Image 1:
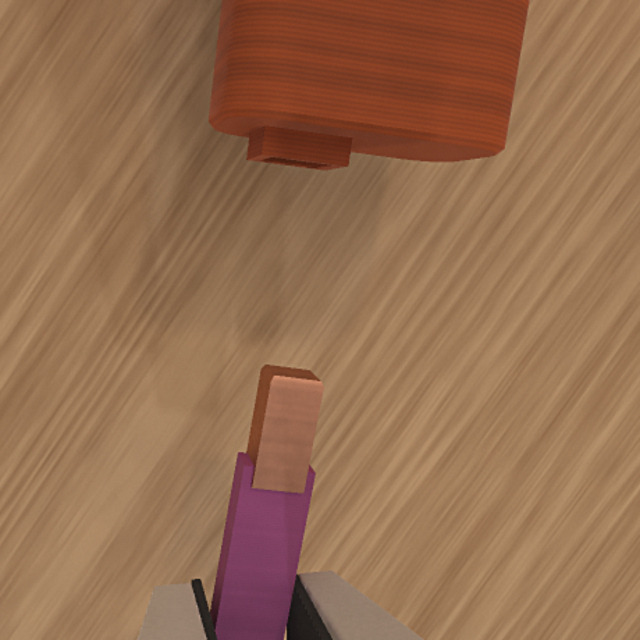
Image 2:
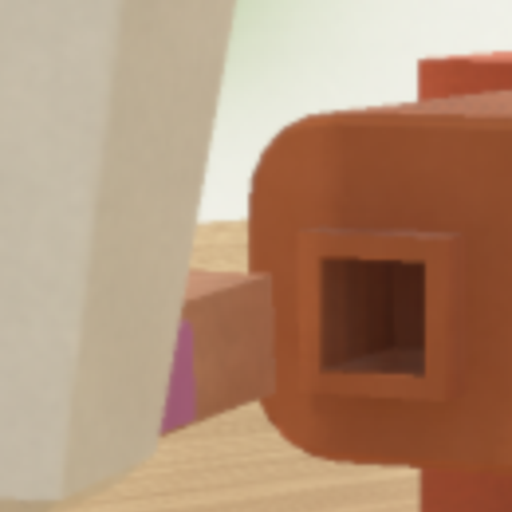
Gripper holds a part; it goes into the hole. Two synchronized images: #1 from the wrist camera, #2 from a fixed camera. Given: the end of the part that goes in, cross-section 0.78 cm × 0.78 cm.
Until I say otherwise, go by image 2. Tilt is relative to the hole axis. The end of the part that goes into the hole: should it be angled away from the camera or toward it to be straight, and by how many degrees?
Away from the camera, 3°

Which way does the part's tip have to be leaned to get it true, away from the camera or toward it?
Away

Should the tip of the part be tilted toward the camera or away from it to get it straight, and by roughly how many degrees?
Away from the camera, 3°

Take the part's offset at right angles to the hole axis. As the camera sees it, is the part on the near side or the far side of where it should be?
the near side

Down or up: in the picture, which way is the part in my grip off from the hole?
up
